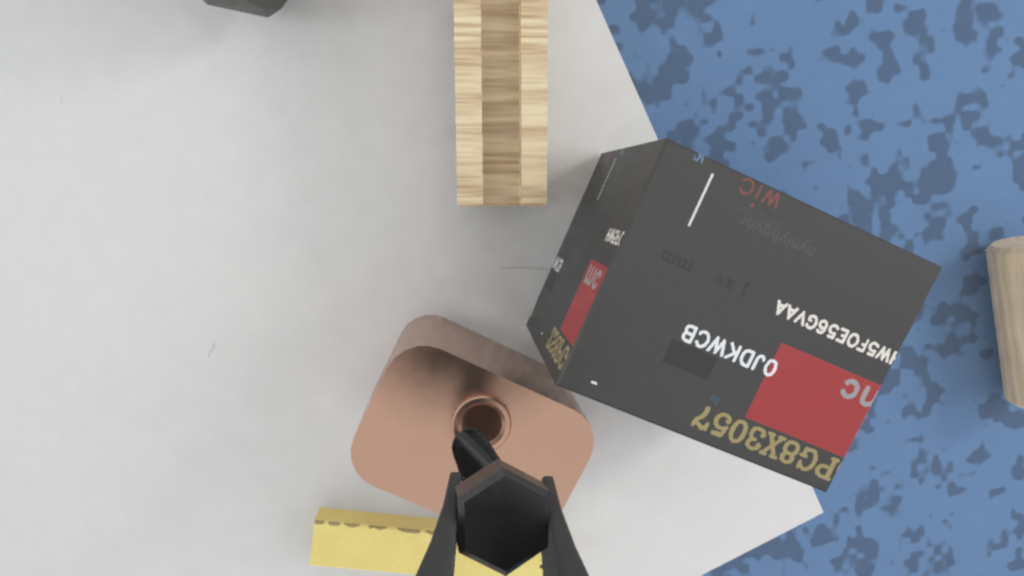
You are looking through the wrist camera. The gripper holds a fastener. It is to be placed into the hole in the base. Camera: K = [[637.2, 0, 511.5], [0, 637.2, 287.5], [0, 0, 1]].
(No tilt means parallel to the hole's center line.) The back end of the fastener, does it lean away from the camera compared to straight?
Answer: No
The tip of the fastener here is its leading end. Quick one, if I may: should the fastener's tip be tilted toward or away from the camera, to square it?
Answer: Toward
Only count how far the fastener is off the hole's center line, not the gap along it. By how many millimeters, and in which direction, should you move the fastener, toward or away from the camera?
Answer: 4.6 mm toward the camera
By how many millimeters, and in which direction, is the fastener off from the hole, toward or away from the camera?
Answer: 4.6 mm away from the camera
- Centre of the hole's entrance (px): (481, 425)
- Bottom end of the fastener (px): (470, 446)
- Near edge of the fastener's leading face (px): (468, 428)
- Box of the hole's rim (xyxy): [461, 405, 502, 444]
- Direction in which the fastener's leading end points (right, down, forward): [-0.16, 0.04, 0.99]
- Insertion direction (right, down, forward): [-0.08, -0.16, 0.98]
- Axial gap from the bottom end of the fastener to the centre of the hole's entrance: 2.2 mm
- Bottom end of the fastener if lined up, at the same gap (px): (482, 428)
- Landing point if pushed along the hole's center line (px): (470, 442)
